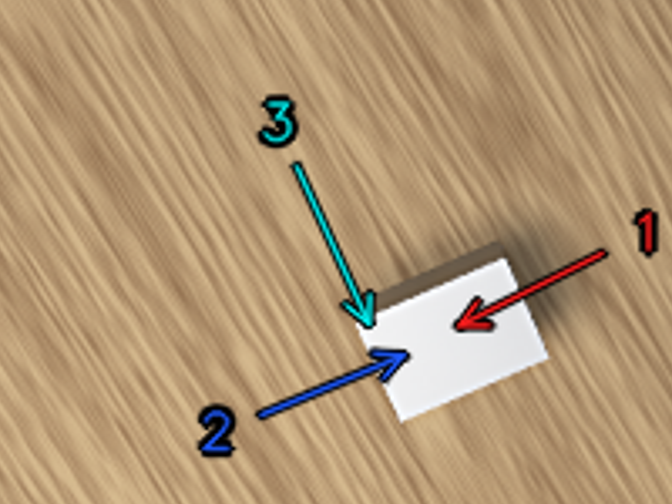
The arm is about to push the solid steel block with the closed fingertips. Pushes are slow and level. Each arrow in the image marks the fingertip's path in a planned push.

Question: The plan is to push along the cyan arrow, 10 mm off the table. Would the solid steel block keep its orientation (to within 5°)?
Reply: No.
